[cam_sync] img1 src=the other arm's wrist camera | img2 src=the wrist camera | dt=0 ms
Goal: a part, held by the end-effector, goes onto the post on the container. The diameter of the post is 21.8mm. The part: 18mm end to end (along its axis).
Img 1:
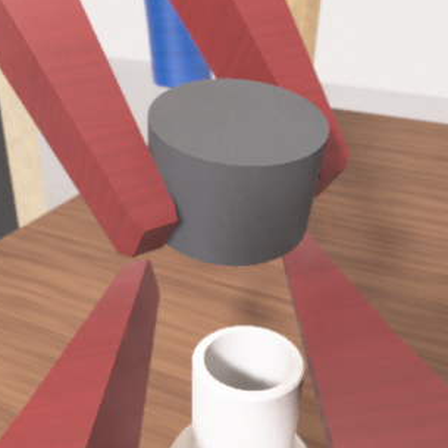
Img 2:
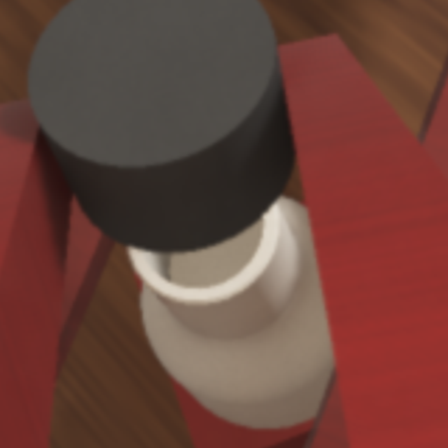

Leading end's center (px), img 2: x=182, y=154
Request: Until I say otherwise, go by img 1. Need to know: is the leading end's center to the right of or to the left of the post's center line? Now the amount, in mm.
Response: 5.4 mm left
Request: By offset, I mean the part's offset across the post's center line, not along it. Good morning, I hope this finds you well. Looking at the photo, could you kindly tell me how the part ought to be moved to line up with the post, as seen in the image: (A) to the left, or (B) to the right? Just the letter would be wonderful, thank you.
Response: B
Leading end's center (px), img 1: x=227, y=213
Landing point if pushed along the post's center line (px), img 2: x=235, y=239
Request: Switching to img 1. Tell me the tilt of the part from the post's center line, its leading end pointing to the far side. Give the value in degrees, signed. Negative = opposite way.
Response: 11.1
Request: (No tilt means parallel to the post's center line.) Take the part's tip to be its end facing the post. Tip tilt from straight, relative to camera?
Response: 11.1° away from the camera.
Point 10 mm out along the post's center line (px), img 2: x=183, y=201
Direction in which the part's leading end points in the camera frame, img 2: [0.22, 0.59, 0.77]
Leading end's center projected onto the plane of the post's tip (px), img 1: x=221, y=357
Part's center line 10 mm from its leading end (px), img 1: x=233, y=163
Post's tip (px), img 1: x=248, y=359
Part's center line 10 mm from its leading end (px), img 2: x=164, y=103
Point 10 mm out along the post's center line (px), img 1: x=251, y=317
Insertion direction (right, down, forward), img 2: [0.26, 0.42, 0.87]
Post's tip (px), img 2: x=200, y=226
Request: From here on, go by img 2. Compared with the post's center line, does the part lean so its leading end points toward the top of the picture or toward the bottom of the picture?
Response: Down
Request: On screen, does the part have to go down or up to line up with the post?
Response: Up
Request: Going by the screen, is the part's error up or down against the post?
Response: The error is down on the screen.
